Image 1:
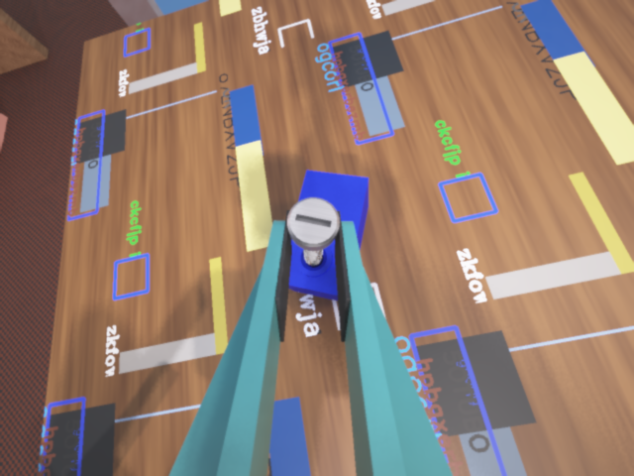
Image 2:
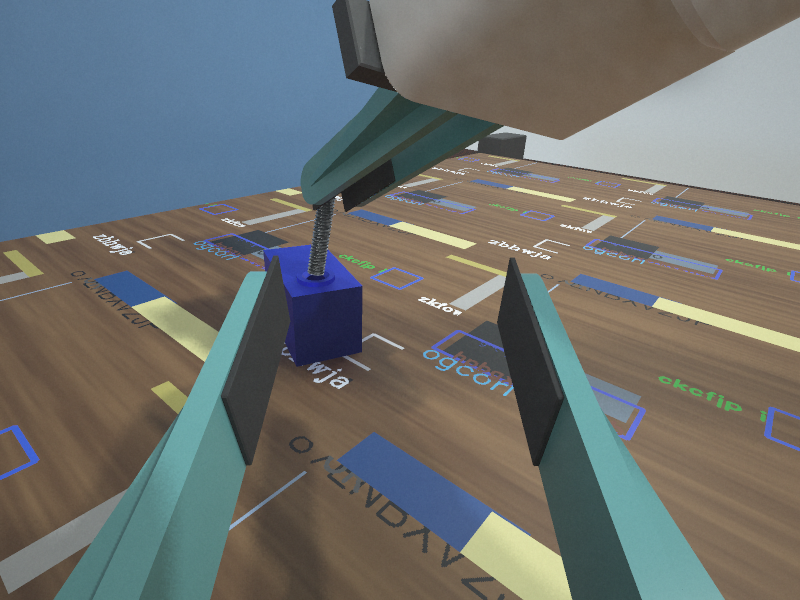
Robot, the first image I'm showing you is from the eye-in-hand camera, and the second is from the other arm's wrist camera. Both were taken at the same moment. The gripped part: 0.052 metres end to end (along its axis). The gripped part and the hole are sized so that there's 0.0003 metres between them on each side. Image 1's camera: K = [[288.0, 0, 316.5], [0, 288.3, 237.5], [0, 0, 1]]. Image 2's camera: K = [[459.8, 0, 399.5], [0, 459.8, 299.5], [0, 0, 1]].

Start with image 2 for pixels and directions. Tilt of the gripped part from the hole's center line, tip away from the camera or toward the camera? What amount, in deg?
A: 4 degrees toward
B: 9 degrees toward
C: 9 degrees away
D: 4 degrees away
A

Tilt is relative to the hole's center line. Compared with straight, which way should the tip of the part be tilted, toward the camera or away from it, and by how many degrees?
Away from the camera, 4°

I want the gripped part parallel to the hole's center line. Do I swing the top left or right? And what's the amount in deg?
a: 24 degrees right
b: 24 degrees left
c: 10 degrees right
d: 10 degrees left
d

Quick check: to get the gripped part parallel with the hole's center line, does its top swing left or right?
left

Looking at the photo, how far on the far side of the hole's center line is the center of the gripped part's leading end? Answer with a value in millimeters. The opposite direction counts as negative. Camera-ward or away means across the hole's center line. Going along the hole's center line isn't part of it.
0.0

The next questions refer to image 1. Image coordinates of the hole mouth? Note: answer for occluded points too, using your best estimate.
[313, 257]

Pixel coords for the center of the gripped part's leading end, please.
[313, 257]

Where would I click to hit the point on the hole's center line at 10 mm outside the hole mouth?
[309, 252]

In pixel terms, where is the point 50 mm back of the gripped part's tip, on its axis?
[313, 222]

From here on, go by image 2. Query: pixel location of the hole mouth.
[315, 274]

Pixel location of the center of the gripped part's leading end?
[315, 273]

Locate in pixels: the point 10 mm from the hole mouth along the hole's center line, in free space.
[314, 254]

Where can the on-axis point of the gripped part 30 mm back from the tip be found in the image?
[325, 209]

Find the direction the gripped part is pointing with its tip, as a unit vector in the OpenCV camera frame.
[-0.20, 0.91, 0.36]

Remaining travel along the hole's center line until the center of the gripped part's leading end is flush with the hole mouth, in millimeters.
0.8 mm

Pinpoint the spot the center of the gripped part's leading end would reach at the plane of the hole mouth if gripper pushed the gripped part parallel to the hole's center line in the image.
[315, 274]

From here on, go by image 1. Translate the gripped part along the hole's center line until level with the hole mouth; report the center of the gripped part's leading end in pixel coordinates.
[313, 257]

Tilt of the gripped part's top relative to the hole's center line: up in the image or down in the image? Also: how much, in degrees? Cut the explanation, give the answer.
down, 2 degrees
